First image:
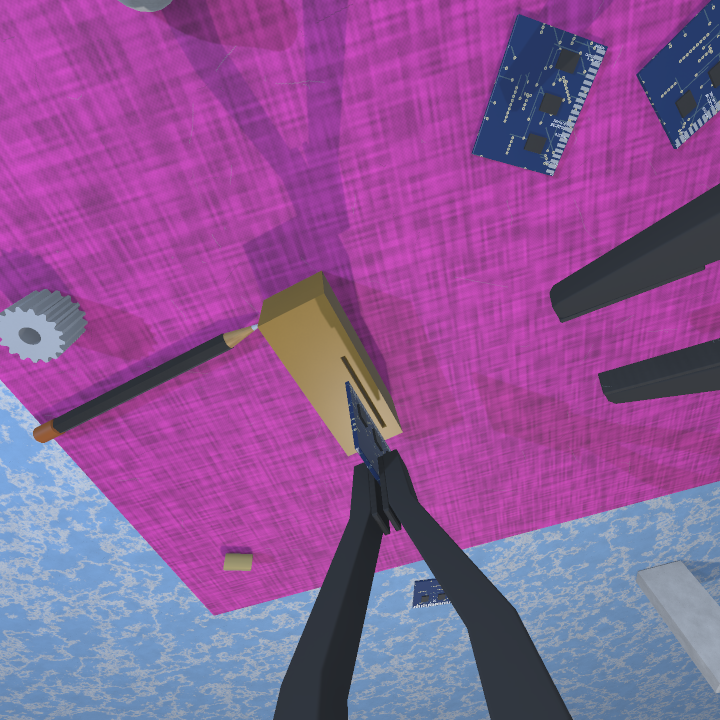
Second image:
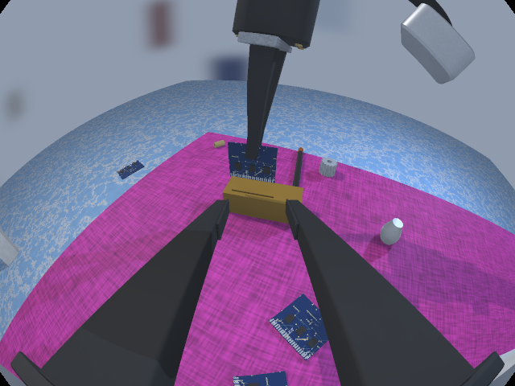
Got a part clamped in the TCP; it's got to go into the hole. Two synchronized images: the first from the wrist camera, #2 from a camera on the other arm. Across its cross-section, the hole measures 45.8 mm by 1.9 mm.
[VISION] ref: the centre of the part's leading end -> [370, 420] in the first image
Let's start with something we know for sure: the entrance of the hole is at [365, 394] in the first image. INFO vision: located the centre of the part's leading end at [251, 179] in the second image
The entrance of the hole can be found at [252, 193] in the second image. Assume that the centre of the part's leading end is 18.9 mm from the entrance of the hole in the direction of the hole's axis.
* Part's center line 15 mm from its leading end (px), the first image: [375, 444]
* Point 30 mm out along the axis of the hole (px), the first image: [374, 437]
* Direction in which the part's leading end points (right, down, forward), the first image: [-0.11, -0.51, 0.85]
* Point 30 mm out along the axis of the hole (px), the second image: [251, 169]
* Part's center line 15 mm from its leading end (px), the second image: [251, 166]
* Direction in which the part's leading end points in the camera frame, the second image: [-0.02, 0.75, 0.66]
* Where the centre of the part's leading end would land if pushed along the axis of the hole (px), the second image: [252, 193]
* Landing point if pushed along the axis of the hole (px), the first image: [364, 394]
